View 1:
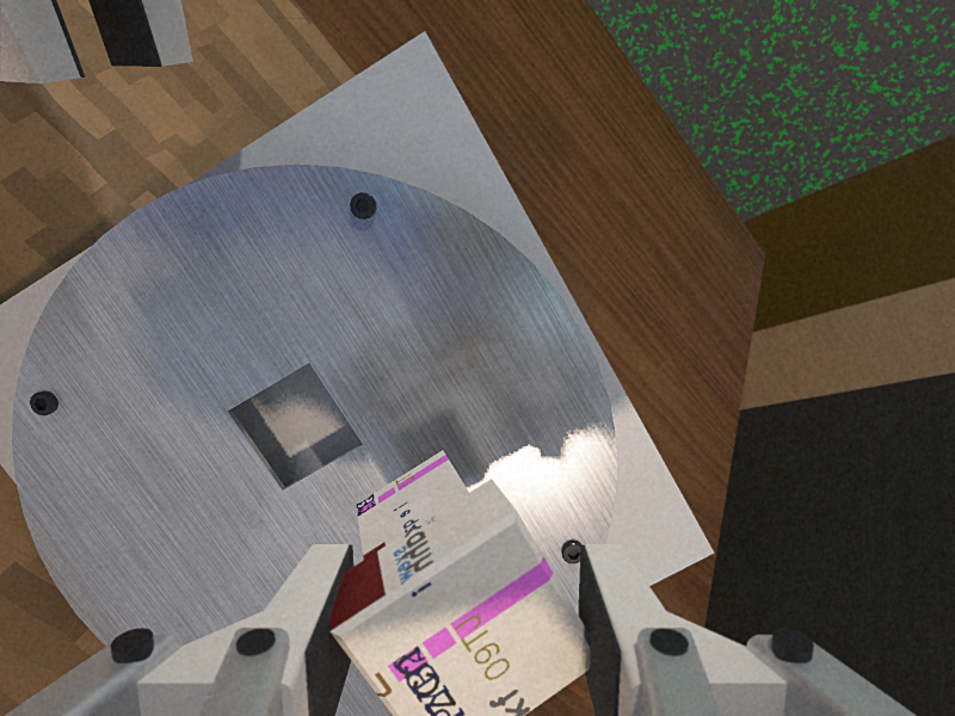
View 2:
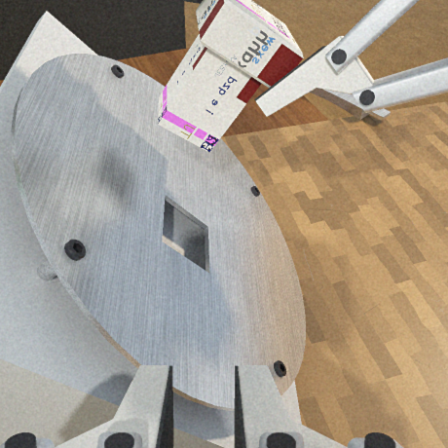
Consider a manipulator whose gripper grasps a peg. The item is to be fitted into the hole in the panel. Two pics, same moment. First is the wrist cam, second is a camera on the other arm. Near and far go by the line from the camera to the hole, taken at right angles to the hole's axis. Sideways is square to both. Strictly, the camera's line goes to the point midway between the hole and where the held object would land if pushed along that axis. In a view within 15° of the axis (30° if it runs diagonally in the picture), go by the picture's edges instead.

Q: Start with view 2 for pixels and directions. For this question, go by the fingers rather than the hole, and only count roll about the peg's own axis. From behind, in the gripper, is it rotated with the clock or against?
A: against

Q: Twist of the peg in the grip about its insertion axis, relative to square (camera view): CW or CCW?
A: CCW

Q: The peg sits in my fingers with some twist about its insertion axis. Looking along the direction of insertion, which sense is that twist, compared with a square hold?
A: Counterclockwise

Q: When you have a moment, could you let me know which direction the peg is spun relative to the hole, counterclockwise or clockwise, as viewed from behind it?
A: Clockwise

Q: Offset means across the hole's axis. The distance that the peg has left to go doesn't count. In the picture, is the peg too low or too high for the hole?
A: It's too high in the picture.

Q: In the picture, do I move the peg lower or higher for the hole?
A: Move it lower in the picture.

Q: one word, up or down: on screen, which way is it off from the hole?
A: up

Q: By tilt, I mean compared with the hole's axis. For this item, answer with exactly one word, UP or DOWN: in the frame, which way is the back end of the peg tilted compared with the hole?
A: UP

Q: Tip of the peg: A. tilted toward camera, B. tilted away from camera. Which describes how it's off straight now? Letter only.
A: B

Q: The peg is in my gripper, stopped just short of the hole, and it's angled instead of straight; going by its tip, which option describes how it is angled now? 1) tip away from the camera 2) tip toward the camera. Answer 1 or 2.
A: 1
